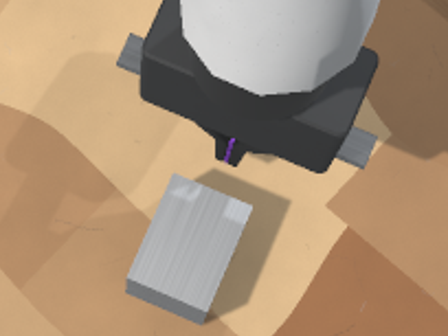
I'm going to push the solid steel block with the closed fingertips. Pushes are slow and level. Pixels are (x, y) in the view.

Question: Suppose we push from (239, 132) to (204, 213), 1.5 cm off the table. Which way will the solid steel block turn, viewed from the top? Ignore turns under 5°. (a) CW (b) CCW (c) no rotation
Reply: c
